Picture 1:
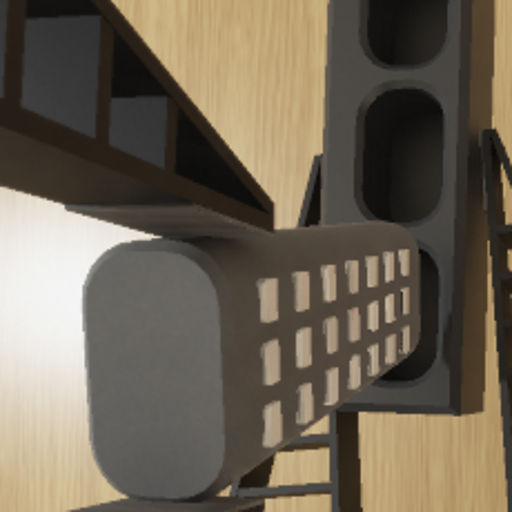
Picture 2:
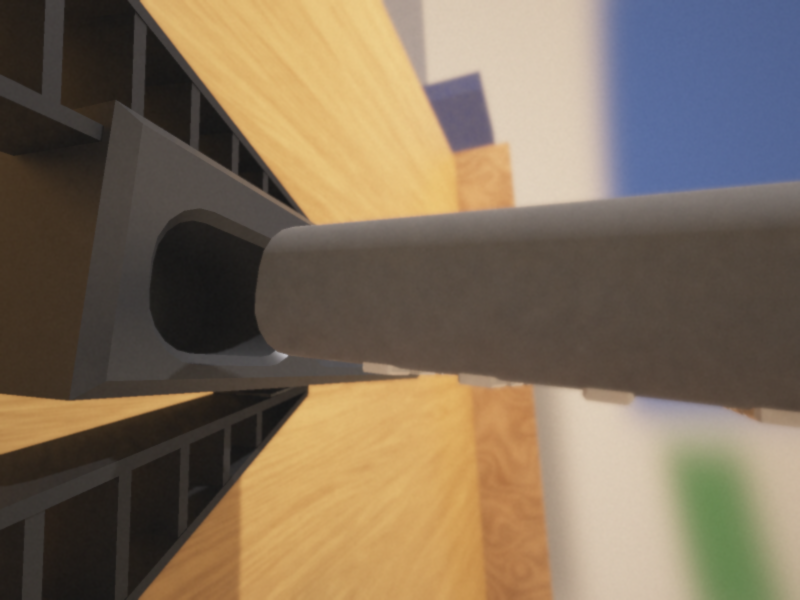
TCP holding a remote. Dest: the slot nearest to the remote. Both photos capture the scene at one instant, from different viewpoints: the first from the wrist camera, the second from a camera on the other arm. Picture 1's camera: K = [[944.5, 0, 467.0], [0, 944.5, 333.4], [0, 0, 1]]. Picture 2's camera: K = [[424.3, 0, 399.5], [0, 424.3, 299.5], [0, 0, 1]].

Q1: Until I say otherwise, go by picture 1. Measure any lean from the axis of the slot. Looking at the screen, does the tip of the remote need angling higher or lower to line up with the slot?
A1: Lower

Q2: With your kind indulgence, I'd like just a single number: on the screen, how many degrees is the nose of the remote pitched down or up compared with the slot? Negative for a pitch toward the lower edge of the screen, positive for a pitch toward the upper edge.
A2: +9°

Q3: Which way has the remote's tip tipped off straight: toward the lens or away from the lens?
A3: Away from the lens, by 6°.

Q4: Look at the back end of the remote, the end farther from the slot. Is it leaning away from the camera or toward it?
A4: Toward it

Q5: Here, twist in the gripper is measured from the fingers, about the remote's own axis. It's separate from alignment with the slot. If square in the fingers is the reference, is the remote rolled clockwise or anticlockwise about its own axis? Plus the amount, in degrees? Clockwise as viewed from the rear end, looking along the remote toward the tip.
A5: 0°
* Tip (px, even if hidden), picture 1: [379, 292]
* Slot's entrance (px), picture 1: [395, 312]
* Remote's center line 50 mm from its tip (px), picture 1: [302, 321]
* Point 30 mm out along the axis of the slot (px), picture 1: [351, 302]
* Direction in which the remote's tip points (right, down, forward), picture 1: [0.16, -0.14, 0.98]
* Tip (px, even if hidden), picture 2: [326, 299]
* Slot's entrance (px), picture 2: [243, 295]
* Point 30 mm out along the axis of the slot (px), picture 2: [422, 292]
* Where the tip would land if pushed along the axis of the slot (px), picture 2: [257, 300]
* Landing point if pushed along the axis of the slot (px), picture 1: [397, 297]

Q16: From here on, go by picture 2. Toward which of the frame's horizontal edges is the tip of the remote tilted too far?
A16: Toward the top edge
